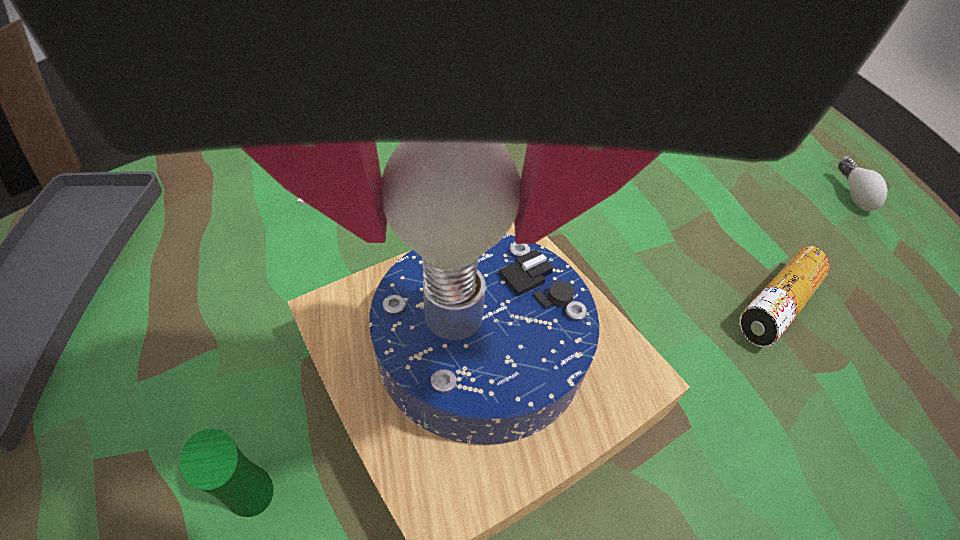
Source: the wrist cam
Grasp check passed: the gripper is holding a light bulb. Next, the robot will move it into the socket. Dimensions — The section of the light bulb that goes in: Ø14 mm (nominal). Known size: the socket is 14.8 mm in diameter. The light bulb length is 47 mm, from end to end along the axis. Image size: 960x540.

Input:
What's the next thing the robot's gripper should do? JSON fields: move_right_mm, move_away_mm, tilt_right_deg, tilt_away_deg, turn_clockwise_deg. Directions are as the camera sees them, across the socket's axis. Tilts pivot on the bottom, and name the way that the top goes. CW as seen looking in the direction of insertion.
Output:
{"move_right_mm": 1.1, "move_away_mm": 3.8, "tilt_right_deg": 0, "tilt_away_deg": 0, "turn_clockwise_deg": 0}

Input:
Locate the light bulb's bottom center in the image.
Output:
[450, 285]

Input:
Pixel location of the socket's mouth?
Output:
[454, 283]

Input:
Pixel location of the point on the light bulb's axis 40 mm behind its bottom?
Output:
[451, 159]

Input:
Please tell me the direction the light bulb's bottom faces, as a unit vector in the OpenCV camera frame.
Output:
[-0.04, 0.66, 0.75]

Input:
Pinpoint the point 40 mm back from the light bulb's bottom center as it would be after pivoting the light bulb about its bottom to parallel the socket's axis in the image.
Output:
[451, 159]

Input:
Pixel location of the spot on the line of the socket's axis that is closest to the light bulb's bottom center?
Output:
[454, 274]

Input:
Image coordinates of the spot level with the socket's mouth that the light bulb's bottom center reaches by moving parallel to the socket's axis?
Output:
[450, 294]

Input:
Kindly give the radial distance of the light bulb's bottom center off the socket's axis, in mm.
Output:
4.0 mm
